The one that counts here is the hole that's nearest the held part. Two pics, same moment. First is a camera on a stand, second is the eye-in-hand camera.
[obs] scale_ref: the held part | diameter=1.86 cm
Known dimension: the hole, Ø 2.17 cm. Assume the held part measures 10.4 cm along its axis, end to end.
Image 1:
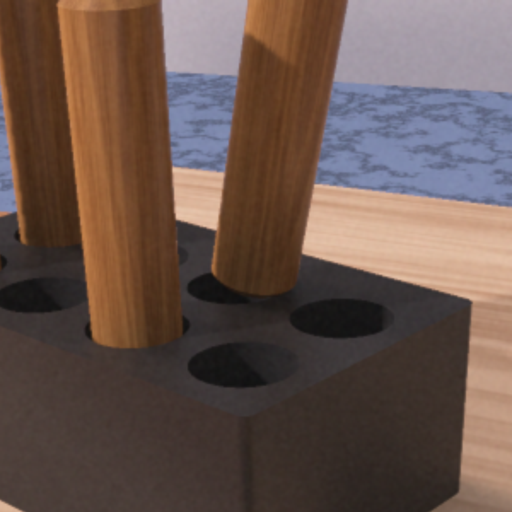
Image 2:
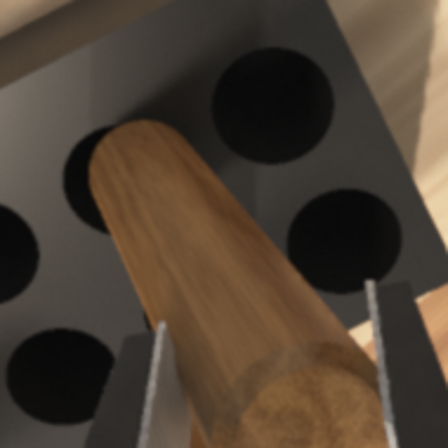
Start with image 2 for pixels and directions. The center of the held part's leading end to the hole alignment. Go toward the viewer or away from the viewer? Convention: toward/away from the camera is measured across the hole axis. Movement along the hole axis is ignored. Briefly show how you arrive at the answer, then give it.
Image 2: tip at (141, 170), hole at (123, 181)
Image 1: tip at (253, 280), hole at (236, 285)
Let g be the gap along the axis, d the offset away from image 2's camera, and s the offset to the right in image 2
s ≈ 2.9 mm
In image 2 it looks -2.3 mm out along the axis: 0.38 g + 0.93 d - 0.02 s = -2.3
In image 1 it looks 0.9 mm out along the axis: 0.94 g - 0.08 d - 0.34 s = 0.9
Solving: g = 1.7 mm, d = -3.1 mm
Answer: Away
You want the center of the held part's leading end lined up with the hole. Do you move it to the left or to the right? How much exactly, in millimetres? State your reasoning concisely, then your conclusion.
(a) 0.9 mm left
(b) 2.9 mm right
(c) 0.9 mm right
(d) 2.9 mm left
Tip at (141, 170), hole at (123, 181)
Gap along the axis ≈ 1.8 mm
Pushed straight in, it lands at (141, 166)
Its miss has a component of 16.4 px to the right
Scale that way ≈ 5.67 px/mm
Offset = 16.4 / 5.67 = 2.9 mm
Answer: d
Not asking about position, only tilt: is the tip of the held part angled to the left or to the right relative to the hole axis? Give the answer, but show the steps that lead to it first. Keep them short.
Tip at (141, 170)
50 mm back along its center line: (197, 259)
If it were straight, that would be at (132, 303)
The difference has a component of 60.8 px to the right
At about 7.32 px/mm, that's 60.8 / 7.32 = 8.3 mm
Its back end leans asin(8.3 / 50) = 10° that way, so its tip points to the left
Answer: Left
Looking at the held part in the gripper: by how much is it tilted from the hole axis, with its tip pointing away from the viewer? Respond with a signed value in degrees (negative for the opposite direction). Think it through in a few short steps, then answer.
Tip at (141, 170)
50 mm back along its center line: (197, 259)
If it were straight, that would be at (132, 303)
The difference has a component of 44.7 px toward the viewer
At about 6.53 px/mm, that's 44.7 / 6.53 = 6.8 mm
Its back end leans asin(6.8 / 50) = 8° that way, so its tip points away from the viewer
Answer: 8
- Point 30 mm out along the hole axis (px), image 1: (230, 144)
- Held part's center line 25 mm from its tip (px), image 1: (270, 169)
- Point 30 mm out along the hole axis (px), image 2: (116, 254)
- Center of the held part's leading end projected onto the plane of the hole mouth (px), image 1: (253, 288)
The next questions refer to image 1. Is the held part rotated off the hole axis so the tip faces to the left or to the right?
Left
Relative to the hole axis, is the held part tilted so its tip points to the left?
Yes
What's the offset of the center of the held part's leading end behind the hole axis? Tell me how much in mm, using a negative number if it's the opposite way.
-2.1
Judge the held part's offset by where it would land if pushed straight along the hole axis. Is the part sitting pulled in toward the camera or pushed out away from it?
Pulled in toward the camera, 2.1 mm.
